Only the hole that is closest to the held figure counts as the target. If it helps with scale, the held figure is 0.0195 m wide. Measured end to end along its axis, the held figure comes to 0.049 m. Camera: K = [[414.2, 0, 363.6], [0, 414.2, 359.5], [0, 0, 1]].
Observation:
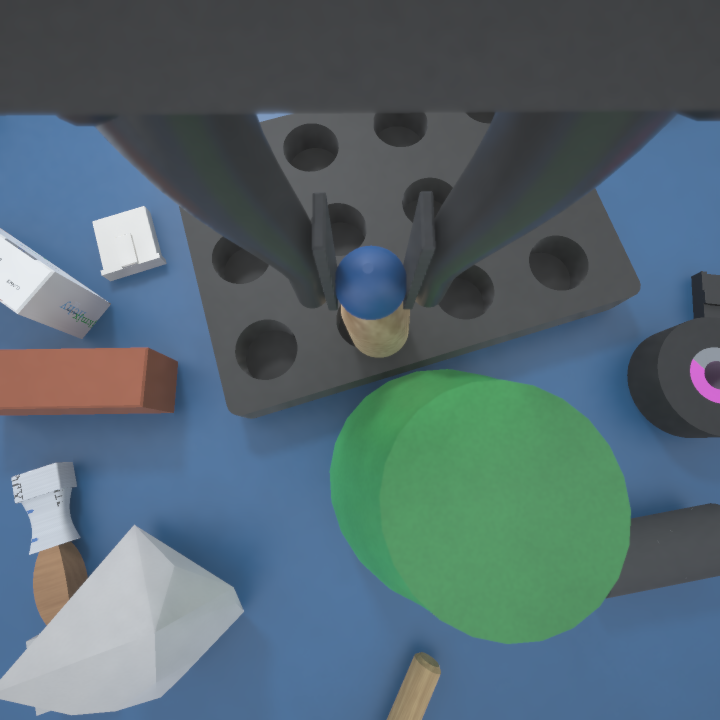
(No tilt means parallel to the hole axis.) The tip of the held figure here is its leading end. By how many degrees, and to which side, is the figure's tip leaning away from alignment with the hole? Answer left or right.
5 degrees, right
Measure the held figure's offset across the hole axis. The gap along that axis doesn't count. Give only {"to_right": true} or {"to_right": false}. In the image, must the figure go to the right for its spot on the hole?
{"to_right": false}
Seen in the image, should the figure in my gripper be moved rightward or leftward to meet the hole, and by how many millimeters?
Leftward, 4 mm
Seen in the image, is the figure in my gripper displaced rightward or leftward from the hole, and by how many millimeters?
Rightward, 4 mm
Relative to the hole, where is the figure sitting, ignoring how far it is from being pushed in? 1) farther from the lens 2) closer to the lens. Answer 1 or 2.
2
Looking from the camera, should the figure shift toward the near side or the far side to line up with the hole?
Far side
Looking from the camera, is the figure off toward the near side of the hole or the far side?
Near side
